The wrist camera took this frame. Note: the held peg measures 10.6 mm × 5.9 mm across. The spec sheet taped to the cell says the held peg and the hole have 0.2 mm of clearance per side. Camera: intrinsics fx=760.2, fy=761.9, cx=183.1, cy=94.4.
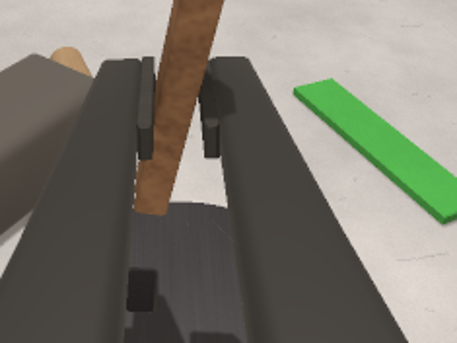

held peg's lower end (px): (151, 190)
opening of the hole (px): (141, 289)
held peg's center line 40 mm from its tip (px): (192, 19)
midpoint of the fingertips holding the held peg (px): (175, 70)
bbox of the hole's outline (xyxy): [124, 268, 156, 310]
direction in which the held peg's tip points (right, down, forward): [-0.18, 0.71, 0.68]
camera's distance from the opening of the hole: 15.8 cm
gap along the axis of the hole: 26.0 mm
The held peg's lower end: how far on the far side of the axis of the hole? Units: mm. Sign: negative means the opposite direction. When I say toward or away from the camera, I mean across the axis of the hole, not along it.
-0.4
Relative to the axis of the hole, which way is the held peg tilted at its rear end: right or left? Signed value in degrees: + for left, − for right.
-6
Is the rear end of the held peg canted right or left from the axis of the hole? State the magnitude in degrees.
right, 6 degrees
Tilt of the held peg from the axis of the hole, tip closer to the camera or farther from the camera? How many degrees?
farther, 11 degrees
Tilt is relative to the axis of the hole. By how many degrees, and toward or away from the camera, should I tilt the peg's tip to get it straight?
11 degrees, toward the camera.
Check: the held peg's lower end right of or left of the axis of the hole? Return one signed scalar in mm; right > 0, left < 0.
0.5
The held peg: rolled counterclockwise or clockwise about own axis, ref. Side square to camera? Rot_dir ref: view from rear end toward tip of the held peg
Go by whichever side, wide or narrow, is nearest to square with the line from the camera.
counterclockwise
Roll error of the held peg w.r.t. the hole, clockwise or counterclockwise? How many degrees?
clockwise, 1 degree
